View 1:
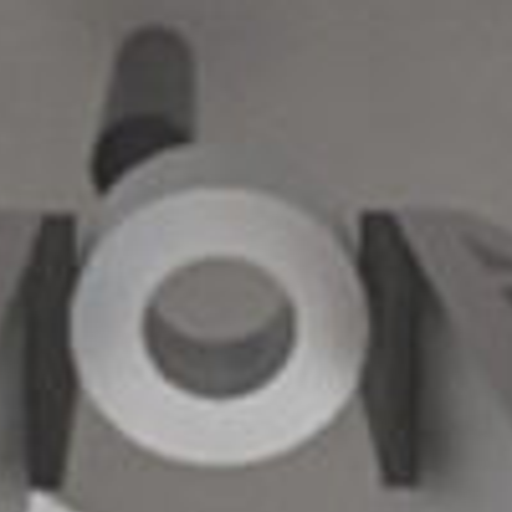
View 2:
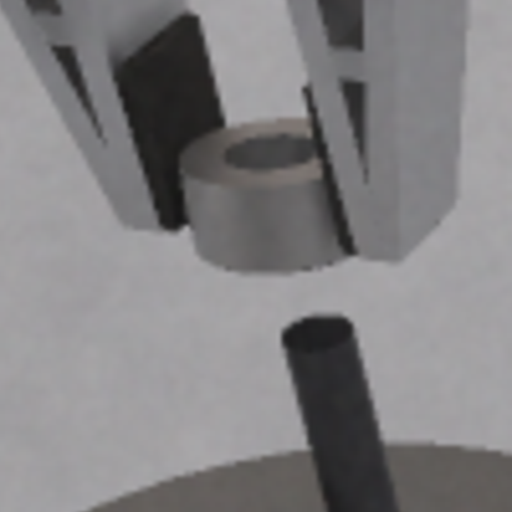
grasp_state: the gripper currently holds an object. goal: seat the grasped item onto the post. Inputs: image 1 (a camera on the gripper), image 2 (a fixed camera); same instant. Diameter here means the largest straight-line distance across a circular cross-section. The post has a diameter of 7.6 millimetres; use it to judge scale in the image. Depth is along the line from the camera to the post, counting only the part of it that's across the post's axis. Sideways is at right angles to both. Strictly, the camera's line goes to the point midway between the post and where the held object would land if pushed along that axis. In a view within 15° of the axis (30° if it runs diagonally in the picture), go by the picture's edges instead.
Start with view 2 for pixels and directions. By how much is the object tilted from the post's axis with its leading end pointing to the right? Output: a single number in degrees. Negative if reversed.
-4.4

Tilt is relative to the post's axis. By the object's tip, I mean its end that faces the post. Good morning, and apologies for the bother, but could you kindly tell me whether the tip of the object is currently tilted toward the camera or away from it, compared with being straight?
Toward

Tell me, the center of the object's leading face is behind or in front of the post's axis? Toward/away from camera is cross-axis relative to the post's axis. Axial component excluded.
Behind

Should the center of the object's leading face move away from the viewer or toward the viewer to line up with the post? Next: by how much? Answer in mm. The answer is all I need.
8 mm toward
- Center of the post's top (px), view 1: (144, 167)
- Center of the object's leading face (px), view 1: (217, 273)
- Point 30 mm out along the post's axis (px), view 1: (134, 267)
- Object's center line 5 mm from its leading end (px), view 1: (218, 300)
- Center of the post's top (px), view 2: (317, 332)
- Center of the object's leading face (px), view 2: (287, 239)
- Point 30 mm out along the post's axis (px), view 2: (251, 77)
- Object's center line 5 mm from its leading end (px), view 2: (279, 195)
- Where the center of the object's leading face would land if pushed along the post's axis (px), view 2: (302, 298)
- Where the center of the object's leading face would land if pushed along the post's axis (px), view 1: (216, 249)

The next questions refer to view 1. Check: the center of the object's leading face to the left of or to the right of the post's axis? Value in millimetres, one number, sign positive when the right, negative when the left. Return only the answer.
5

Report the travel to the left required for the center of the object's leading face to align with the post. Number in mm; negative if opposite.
5
